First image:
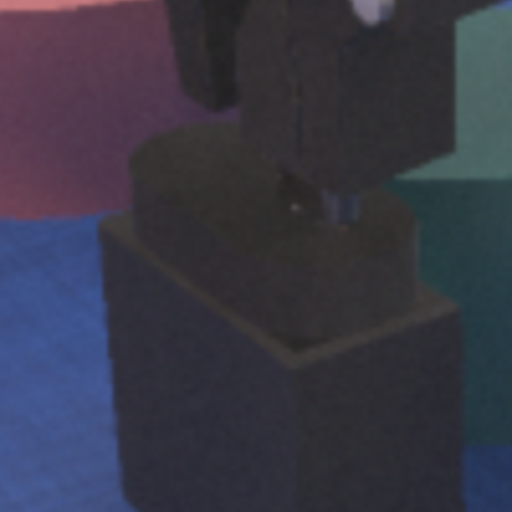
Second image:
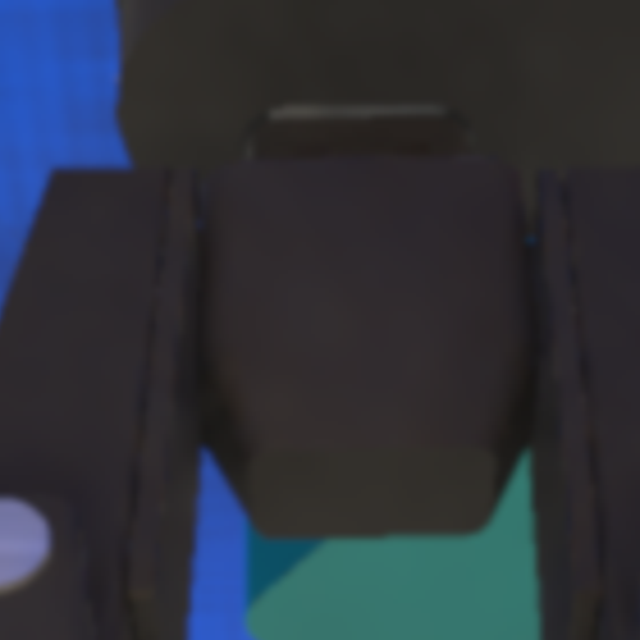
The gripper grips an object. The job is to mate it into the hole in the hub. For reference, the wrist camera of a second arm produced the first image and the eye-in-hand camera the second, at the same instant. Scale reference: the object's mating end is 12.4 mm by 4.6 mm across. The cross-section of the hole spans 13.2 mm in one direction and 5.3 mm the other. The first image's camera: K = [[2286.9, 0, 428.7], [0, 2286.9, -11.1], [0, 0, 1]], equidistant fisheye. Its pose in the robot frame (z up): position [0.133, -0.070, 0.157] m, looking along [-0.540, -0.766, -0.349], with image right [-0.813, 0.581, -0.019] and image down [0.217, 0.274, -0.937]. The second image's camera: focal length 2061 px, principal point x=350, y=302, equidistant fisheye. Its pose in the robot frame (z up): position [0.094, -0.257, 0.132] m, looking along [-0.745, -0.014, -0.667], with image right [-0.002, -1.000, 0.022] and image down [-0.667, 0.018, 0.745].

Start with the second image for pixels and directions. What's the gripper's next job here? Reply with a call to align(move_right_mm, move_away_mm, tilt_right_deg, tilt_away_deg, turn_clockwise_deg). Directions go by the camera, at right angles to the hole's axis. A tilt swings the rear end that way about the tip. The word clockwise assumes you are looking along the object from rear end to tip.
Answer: align(0.0, 0.1, 0, 0, 0)
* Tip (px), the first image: x=318, y=205
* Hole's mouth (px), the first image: x=320, y=206
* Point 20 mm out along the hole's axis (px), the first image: x=312, y=34
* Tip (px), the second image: x=358, y=142
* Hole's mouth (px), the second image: x=357, y=141
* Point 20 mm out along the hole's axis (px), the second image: x=367, y=421
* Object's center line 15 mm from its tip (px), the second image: x=366, y=345
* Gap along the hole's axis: 0.2 mm
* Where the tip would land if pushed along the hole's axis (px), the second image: x=358, y=140
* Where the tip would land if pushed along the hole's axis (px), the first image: x=319, y=206
